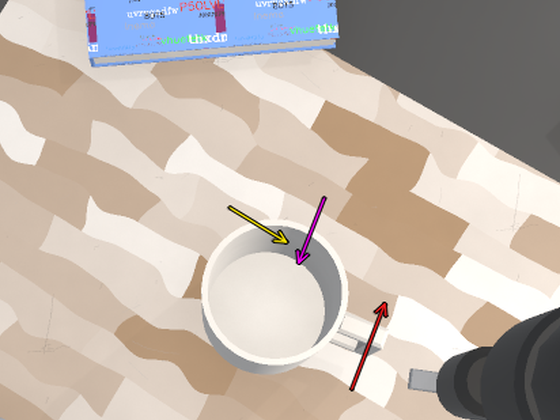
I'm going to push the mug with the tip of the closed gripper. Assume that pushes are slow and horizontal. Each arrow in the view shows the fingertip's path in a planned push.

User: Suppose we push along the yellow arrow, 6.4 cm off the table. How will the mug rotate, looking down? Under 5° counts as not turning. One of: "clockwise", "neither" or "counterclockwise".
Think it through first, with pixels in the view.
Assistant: The push goes from (229, 207) to (286, 241).
In the view, it goes mostly right.
The center of mass is at (278, 307). Projected to the push's height, it's at (281, 302).
The push's line passes above the center of mass.
Pushing right, above the center of mass, turns it clockwise.
Answer: clockwise
